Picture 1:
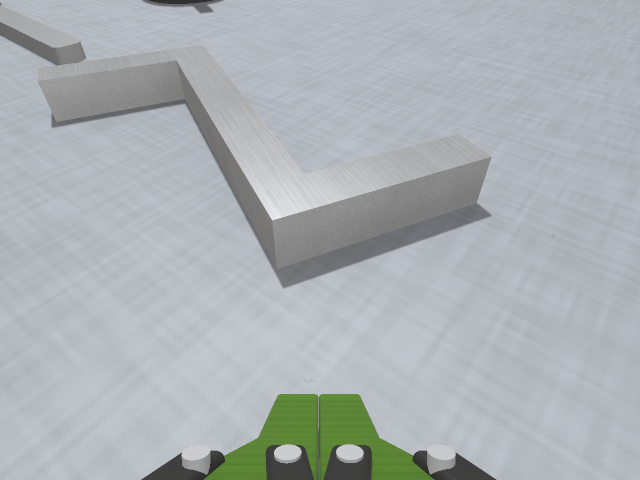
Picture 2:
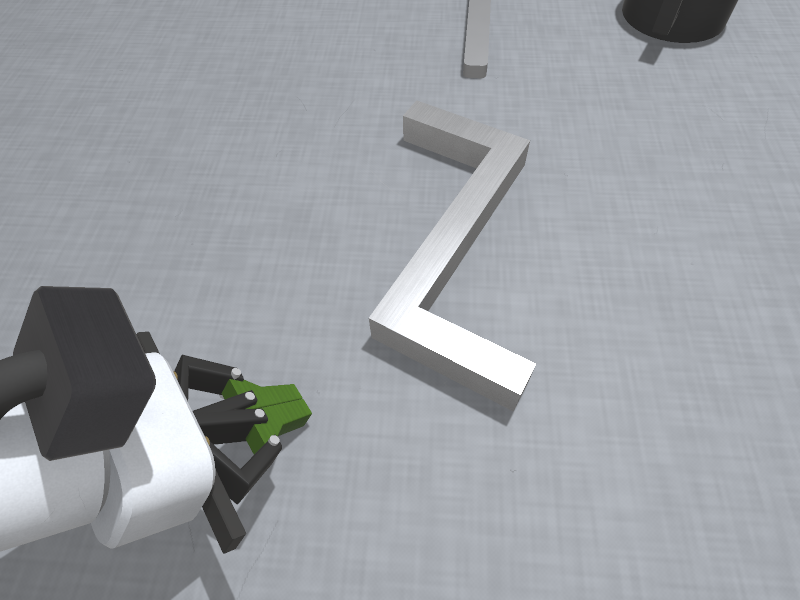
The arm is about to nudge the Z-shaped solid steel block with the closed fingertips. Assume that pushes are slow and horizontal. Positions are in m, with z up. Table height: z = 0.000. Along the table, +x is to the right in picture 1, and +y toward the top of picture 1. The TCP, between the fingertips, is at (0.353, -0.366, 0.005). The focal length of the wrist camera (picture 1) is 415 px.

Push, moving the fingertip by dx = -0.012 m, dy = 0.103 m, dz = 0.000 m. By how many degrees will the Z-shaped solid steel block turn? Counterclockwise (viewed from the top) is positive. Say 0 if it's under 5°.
6
